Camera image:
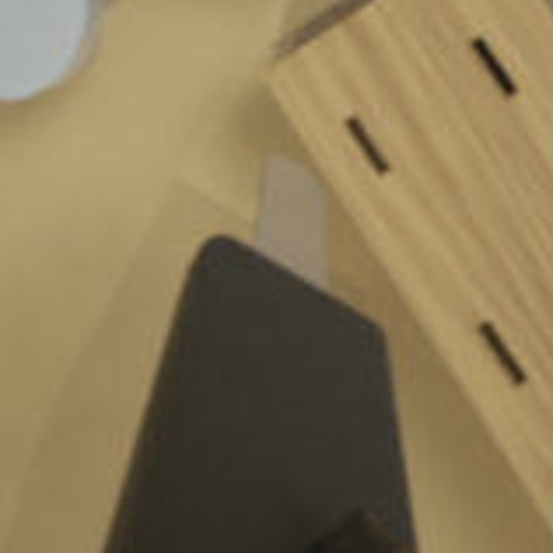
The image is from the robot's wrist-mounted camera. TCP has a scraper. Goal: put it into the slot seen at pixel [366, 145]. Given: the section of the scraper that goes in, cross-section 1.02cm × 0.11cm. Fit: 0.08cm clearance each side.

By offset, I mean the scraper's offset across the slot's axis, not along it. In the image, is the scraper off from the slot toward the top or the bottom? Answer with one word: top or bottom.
top
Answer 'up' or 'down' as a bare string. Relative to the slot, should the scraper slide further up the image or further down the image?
down
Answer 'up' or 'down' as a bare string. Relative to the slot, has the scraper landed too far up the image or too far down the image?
up
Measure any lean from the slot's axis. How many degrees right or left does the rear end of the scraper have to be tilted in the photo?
7° left.
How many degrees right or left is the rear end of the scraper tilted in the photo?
7° right.
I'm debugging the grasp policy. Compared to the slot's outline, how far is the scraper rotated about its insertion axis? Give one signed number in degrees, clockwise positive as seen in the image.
-26°
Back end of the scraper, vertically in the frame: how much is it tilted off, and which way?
4°, down
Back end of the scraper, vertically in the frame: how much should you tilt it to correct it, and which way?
4°, up
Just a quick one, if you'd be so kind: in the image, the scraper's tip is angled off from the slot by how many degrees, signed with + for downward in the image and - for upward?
-4°
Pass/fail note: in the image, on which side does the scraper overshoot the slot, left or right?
Left
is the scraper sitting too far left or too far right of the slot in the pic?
too far left
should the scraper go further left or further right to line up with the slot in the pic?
further right
